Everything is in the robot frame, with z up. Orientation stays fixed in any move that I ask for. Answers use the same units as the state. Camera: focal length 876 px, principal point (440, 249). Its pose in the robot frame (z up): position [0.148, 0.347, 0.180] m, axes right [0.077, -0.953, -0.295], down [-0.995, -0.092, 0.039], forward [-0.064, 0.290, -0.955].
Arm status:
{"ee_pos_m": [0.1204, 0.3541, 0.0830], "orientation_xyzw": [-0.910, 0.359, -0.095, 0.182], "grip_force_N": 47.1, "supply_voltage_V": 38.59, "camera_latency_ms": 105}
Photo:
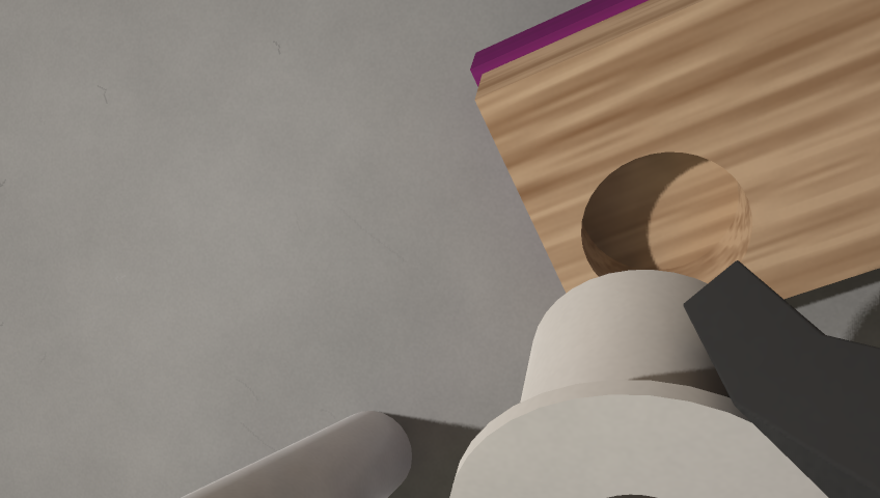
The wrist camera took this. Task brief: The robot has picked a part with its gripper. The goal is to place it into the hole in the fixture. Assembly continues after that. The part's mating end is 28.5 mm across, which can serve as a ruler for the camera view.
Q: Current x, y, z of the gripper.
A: [0.1204, 0.3541, 0.0830]
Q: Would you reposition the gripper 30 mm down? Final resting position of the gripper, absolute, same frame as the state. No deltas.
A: [0.1204, 0.3541, 0.0530]
